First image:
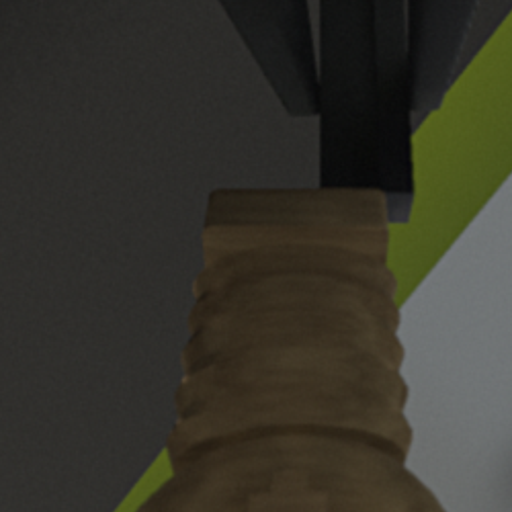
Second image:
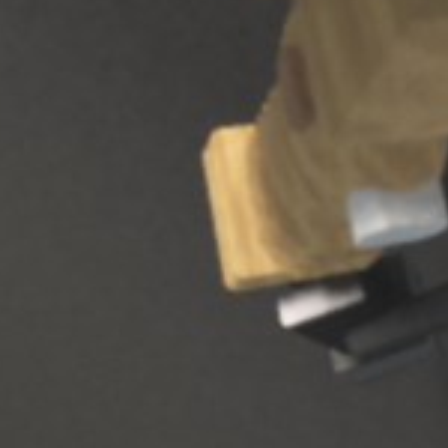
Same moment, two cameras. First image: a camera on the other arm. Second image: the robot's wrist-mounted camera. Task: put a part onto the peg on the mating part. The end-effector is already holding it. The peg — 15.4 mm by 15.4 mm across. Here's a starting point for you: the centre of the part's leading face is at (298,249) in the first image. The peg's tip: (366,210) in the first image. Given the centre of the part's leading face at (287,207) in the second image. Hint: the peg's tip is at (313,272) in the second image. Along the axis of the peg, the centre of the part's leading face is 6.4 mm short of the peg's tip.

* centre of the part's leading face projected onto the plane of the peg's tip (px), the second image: (295,215)
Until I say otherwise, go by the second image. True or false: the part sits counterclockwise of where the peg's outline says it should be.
False.
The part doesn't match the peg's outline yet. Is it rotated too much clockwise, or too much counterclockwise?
It's rotated too much clockwise.
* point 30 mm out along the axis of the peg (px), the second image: (269,240)
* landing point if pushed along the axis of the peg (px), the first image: (298,212)
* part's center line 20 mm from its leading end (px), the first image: (294,350)
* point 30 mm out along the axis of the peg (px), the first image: (371,397)
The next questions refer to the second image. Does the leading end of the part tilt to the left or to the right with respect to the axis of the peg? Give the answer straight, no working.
left
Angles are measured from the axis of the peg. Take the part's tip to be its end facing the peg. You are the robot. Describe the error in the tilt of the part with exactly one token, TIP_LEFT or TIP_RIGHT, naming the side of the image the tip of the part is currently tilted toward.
TIP_LEFT
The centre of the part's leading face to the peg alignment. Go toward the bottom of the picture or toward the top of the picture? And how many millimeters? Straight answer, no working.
10.7 mm down
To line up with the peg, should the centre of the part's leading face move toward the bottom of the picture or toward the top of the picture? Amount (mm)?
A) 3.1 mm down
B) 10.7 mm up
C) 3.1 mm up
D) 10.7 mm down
D
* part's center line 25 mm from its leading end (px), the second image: (320,157)
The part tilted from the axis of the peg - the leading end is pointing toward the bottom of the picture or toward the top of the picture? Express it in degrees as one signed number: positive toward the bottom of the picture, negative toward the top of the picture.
7
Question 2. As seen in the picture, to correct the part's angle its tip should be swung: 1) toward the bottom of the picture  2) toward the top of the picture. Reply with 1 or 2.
2
